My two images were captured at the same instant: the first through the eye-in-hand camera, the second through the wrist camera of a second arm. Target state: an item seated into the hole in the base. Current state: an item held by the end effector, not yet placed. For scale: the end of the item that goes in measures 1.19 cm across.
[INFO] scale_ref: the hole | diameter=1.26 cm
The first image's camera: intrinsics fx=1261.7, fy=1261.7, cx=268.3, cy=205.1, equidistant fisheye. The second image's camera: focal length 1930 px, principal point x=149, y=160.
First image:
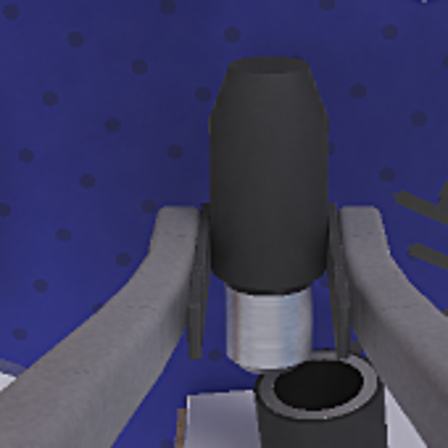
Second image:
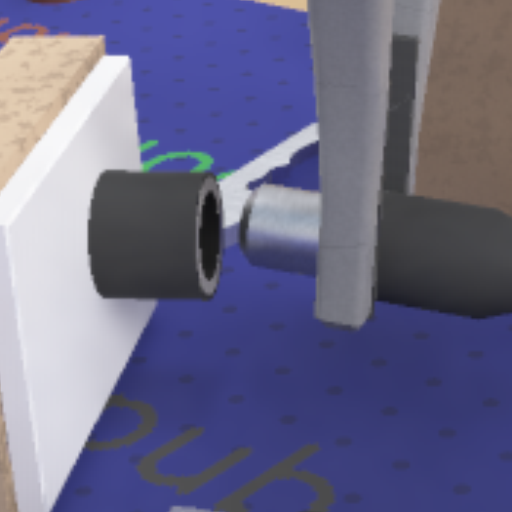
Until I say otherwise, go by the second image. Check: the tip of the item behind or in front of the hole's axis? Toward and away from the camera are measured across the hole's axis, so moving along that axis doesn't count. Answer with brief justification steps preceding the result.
The second image: leading end at x=247, y=222, hole at x=209, y=235
The first image: leading end at x=268, y=360, hole at x=318, y=384
Let g be the gap along the axis, d the offset away from the second image's camera, and s the offset downward in the second image
s ≈ -1.9 mm
In the second image it looks 5.3 mm out along the axis: 0.97 g + 0.23 d = 5.3
In the first image it looks -6.5 mm across the axis (right is positive): -0.9 d + 0.44 s = -6.5
Solving: g = 4.0 mm, d = 6.3 mm
Answer: behind
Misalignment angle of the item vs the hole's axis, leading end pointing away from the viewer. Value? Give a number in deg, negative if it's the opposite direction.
+2
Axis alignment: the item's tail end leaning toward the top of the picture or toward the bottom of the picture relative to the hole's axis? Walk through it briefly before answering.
Leading end at x=247, y=222
30 mm back along its center line: x=455, y=258
If it were straight, that would be at x=459, y=225
The difference has a component of 33.3 px toward the bottom of the picture
At about 7.26 px/mm, that's 33.3 / 7.26 = 4.6 mm
Its tail end leans asin(4.6 / 30) = 9° that way, so its leading end points toward the top of the picture
Answer: down
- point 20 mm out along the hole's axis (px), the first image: x=305, y=258
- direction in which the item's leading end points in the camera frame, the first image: [0.00, 0.94, 0.33]
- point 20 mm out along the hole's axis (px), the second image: x=351, y=237
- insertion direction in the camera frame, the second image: [-0.97, 0.00, 0.26]
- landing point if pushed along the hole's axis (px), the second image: x=219, y=222
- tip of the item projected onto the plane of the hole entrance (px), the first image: x=271, y=384
